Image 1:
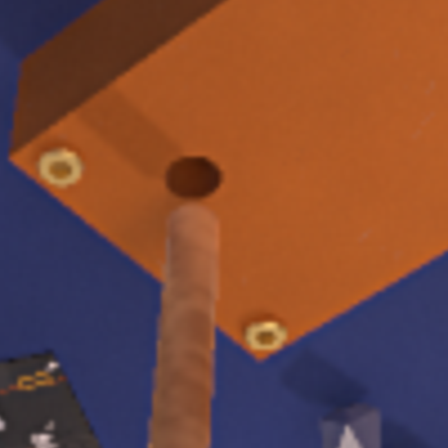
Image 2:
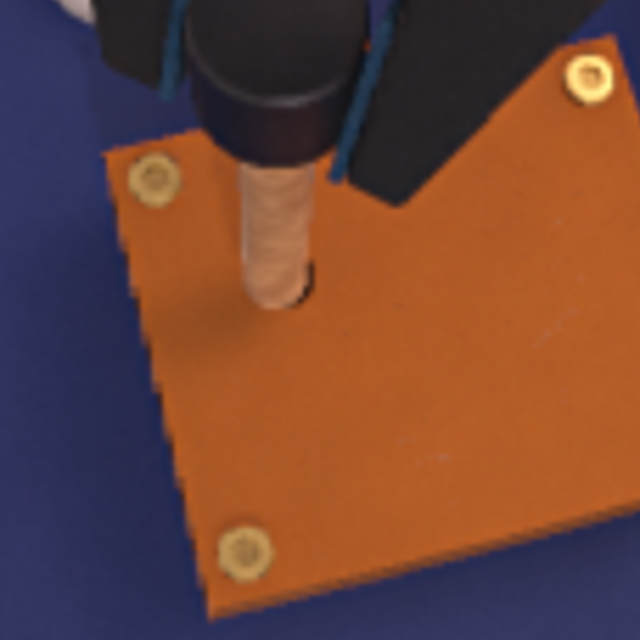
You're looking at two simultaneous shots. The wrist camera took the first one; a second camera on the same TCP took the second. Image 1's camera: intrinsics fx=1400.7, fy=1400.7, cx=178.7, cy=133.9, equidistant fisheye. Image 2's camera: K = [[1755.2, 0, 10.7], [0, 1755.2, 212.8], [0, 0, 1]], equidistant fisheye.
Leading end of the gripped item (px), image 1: (193, 223)
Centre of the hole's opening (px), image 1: (193, 178)
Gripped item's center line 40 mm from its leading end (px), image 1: (179, 432)
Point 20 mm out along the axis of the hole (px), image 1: (195, 272)
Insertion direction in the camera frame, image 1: [-0.01, -0.62, 0.78]
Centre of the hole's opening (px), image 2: (281, 275)
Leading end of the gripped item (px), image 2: (274, 279)
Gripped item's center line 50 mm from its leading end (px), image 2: (277, 117)
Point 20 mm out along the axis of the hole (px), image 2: (290, 231)
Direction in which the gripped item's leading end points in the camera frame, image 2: [0.14, 0.33, 0.93]
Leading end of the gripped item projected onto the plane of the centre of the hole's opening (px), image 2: (271, 293)
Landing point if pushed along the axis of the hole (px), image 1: (192, 191)

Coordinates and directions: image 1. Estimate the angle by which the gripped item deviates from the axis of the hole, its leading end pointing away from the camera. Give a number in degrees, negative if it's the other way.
2

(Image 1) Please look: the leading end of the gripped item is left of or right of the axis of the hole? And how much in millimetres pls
Left, 0.1 mm

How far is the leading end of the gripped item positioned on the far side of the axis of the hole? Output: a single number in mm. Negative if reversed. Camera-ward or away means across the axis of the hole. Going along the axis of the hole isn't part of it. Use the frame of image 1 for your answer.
2.6

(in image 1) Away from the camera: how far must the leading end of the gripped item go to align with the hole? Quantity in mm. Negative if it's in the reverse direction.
-2.6

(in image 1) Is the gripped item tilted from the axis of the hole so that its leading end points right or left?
Right

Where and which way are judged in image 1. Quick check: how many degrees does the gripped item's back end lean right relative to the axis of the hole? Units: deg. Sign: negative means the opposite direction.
-3

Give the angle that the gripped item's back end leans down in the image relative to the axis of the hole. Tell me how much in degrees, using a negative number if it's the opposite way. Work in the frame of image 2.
-3

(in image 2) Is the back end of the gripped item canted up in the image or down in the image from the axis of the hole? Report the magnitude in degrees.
Up, 3°
